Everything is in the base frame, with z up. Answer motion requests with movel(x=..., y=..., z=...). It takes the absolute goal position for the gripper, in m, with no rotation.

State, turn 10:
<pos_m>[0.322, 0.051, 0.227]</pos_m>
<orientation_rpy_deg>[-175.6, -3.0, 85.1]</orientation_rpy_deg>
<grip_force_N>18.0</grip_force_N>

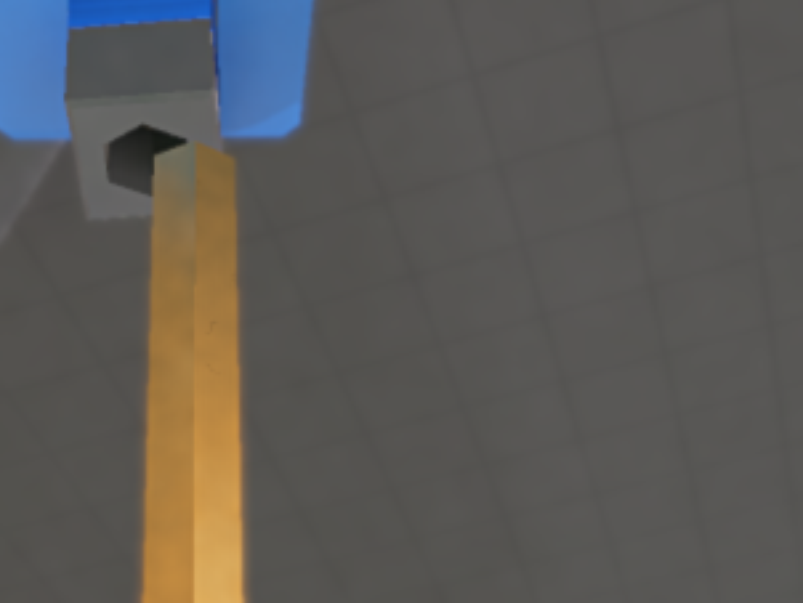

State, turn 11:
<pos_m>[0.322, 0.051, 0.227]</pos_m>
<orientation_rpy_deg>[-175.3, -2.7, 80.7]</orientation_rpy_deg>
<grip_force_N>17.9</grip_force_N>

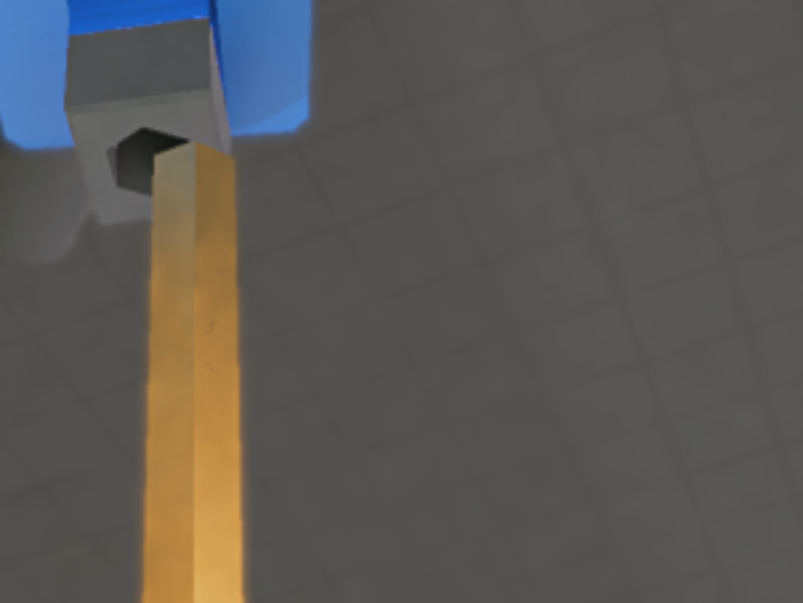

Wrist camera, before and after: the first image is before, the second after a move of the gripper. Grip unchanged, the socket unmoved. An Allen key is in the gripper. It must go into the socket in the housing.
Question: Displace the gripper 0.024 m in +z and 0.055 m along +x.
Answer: movel(x=0.377, y=0.051, z=0.251)
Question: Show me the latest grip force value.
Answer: 17.9 N
